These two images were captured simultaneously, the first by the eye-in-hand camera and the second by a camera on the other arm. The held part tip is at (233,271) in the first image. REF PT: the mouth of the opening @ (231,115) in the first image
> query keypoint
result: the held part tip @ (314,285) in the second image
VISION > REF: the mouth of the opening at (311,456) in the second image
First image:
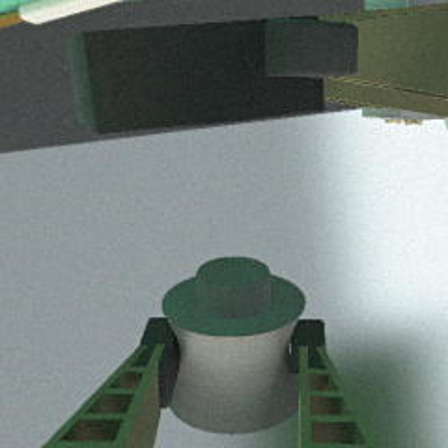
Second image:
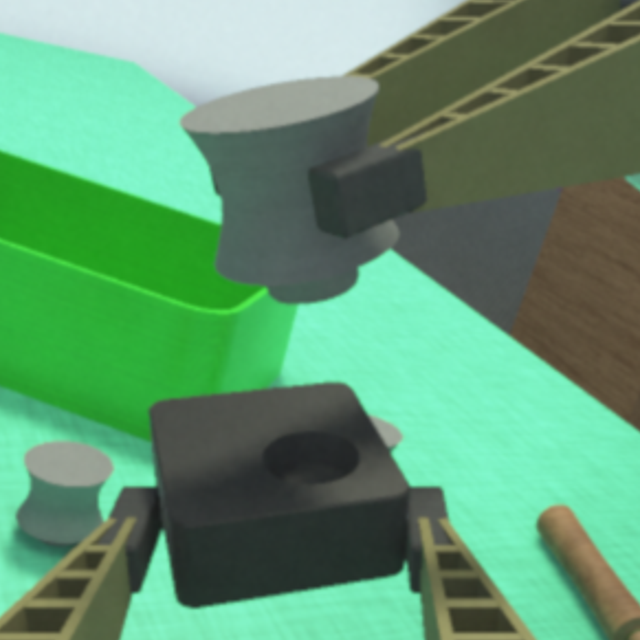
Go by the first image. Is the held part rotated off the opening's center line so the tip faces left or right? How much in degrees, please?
4° right
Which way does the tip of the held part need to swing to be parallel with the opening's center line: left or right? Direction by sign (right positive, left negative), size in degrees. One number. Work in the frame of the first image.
-4
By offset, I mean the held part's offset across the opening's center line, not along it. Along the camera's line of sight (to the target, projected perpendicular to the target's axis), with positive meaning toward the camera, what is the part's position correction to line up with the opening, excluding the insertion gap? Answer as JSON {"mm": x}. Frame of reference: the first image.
{"mm": -1.7}
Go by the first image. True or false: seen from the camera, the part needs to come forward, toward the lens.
False
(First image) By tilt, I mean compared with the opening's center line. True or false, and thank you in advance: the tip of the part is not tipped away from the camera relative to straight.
True
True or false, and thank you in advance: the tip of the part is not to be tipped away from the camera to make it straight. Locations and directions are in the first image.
False
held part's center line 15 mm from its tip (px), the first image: (234,339)
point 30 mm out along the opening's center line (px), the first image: (247,272)
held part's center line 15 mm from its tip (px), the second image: (295,190)
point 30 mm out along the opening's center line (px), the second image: (312,286)
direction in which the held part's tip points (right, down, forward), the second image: [0.16, 0.85, 0.50]
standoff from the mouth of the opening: 28.9 mm
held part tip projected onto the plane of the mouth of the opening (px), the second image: (312,446)
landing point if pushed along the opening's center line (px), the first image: (217,117)
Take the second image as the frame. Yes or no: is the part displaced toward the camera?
No
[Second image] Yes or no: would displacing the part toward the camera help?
Yes
